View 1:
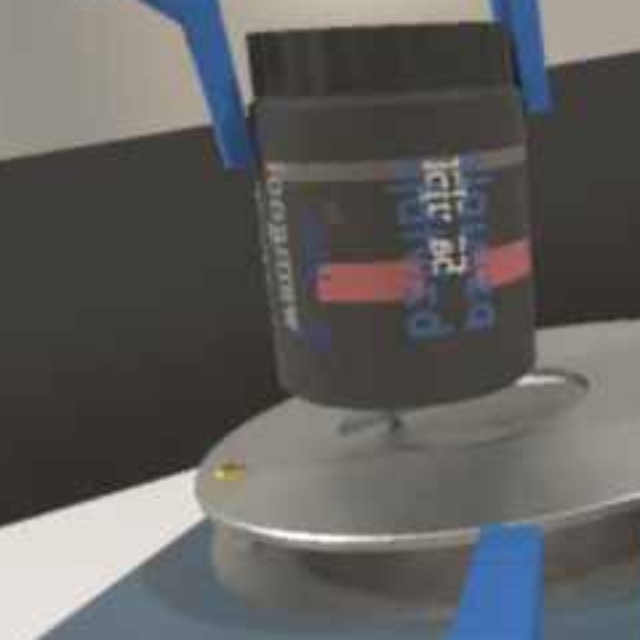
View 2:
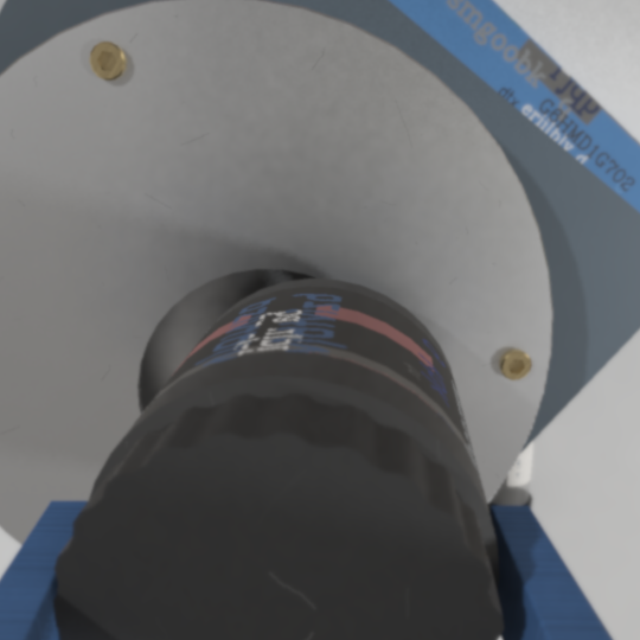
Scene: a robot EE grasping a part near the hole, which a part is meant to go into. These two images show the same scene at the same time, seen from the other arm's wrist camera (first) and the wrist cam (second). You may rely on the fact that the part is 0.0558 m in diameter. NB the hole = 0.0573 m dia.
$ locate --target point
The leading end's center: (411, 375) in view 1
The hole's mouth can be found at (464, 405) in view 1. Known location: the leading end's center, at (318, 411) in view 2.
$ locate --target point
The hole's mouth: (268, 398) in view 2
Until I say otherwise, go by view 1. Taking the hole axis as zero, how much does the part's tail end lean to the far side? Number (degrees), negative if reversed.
-1
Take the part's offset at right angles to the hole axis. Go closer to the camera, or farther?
Farther.
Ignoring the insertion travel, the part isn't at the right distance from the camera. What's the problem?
It's too close to the camera.
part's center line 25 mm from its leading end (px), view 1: (400, 262)
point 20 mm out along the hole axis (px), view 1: (447, 320)
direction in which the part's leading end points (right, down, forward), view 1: [0.05, 0.96, 0.27]
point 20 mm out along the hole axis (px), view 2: (265, 438)
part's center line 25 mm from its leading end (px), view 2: (307, 463)
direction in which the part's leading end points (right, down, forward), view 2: [0.12, -0.36, 0.93]
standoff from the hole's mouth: 10.2 mm
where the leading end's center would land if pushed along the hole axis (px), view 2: (317, 392)
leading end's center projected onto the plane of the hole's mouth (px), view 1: (420, 418)
